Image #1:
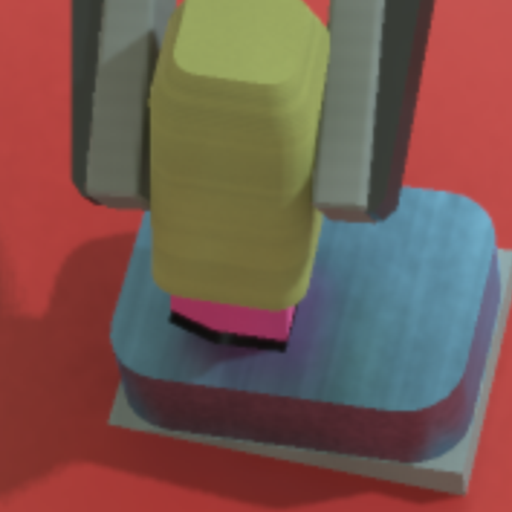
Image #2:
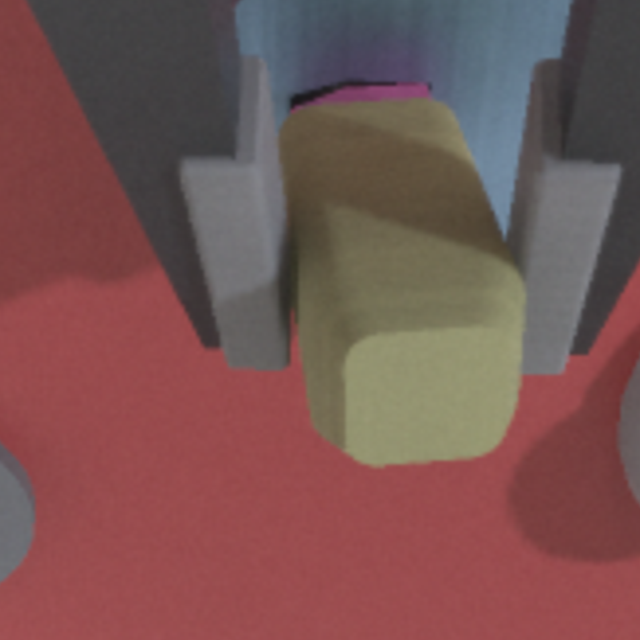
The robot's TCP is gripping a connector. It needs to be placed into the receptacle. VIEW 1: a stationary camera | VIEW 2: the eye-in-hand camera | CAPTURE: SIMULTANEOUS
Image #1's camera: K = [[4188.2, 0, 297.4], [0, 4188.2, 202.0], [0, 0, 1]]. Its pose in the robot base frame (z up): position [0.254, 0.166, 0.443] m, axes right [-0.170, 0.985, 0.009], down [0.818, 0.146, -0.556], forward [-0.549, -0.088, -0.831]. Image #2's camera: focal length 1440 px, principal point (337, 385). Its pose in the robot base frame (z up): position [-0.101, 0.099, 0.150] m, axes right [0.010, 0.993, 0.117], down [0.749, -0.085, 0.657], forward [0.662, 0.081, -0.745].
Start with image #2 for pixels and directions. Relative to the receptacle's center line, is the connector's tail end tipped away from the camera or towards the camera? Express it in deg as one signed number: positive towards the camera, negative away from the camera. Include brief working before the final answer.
Tip at (358, 145)
30 mm back along its center line: (397, 290)
If it were straight, that would be at (361, 313)
The difference has a component of 20.1 px towards the camera
At about 8.4 px/mm, that's 20.1 / 8.4 = 2.4 mm
Its tail end leans asin(2.4 / 30) = 5° that way, so its tip points away from the camera
Answer: 5
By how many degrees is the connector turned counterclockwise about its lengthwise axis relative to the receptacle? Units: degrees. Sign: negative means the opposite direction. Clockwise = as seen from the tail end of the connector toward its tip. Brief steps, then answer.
Across its tip, its midline runs from (291, 149) to (424, 140)
Matched to the receptacle, that would run from (291, 146) to (423, 144)
So it's rolled about 3° counterclockwise
Answer: 3
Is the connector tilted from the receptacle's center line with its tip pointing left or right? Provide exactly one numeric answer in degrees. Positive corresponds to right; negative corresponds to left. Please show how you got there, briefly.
Tip at (358, 145)
30 mm back along its center line: (397, 290)
If it were straight, that would be at (361, 313)
The difference has a component of 36.4 px right
At about 10.68 px/mm, that's 36.4 / 10.68 = 3.4 mm
Its tail end leans asin(3.4 / 30) = 7° that way, so its tip points left
Answer: -7
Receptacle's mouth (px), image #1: (238, 295)
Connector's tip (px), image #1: (237, 287)
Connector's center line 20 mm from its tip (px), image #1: (238, 183)
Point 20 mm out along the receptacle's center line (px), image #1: (218, 200)
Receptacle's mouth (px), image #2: (357, 139)
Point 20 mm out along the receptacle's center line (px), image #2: (359, 243)
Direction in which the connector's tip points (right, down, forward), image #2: [-0.11, -0.59, 0.80]
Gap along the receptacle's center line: 1.5 mm
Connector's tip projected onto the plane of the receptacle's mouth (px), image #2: (357, 138)
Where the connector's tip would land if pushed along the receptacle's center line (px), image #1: (238, 294)
